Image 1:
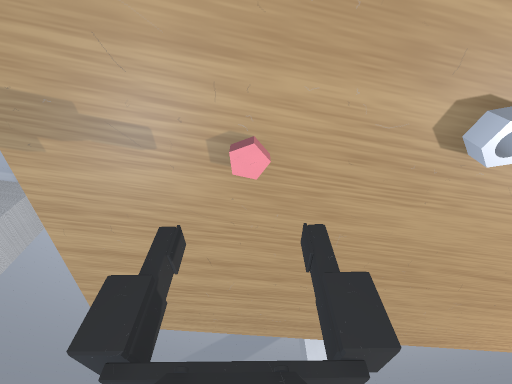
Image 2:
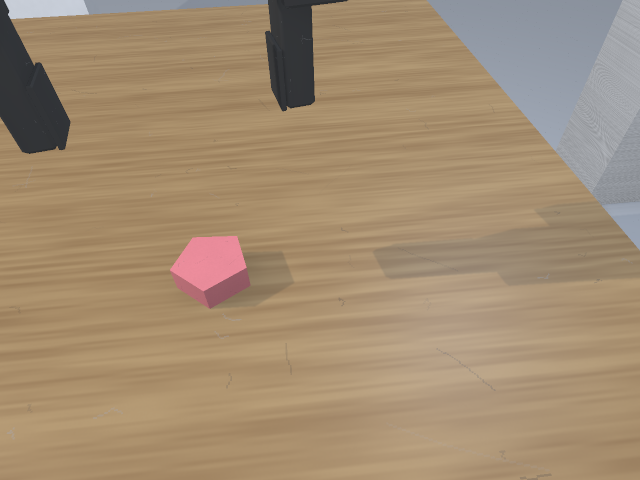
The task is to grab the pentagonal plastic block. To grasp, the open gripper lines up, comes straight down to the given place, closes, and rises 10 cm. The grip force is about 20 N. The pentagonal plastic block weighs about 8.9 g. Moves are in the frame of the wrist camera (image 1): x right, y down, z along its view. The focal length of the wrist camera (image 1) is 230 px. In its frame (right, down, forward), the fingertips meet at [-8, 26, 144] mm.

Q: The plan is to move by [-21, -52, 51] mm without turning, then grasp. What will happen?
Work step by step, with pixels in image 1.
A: Open fingertips: [177, 162] and [264, 160]
Their height above the table: 4 mm
Way in: a finger hits the pentagonal plastic block at [265, 156].
Answer: A finger hits the pentagonal plastic block on the way in.

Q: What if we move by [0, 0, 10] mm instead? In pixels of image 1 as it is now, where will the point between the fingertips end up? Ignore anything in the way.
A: [243, 230]

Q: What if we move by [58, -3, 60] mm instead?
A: [312, 218]

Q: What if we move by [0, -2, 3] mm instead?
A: [242, 229]

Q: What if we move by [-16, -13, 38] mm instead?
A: [225, 208]
